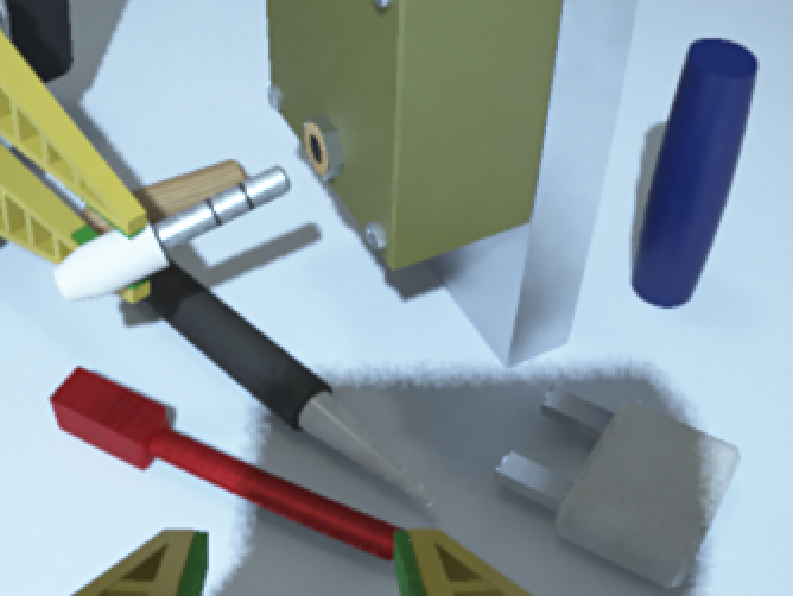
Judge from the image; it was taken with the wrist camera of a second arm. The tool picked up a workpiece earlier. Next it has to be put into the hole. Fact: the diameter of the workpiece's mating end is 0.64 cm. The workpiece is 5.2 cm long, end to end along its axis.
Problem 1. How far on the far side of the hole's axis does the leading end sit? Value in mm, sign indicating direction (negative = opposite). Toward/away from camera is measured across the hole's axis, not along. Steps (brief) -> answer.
Leading end at (286, 176), hole at (315, 148)
Gap along the axis ≈ 8.5 mm
Pushed straight in, it lands at (323, 165)
Its miss has a component of 2.6 px closer to the camera
Scale that way ≈ 1.47 px/mm
Offset = 2.6 / 1.47 = 1.8 mm
Answer: -1.8
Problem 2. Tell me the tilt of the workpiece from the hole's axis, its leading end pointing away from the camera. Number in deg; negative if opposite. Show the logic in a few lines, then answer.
If it were straight, the workpiece would be seen about 74° from end-on
It's seen about 83° from end-on
Its rear end leans 83 - 74 = 9° farther from the camera, so its leading end points closer to the camera
Answer: -9
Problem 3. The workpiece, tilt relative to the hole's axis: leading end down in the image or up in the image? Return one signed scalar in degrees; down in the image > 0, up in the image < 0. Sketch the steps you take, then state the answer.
Leading end at (286, 176)
50 mm back along its center line: (70, 281)
If it were straight, that would be at (54, 245)
The difference has a component of 40.4 px down in the image
At about 4.94 px/mm, that's 40.4 / 4.94 = 8.2 mm
Its rear end leans asin(8.2 / 50) = 9° that way, so its leading end points up in the image
Answer: -9
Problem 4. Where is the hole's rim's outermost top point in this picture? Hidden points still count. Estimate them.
(311, 133)
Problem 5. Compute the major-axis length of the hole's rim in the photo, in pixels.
32 px
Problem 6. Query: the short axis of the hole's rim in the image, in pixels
10 px
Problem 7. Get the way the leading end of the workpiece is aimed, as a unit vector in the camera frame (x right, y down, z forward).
[0.89, -0.43, 0.15]
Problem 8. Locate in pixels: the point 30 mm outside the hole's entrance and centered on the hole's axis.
(182, 187)
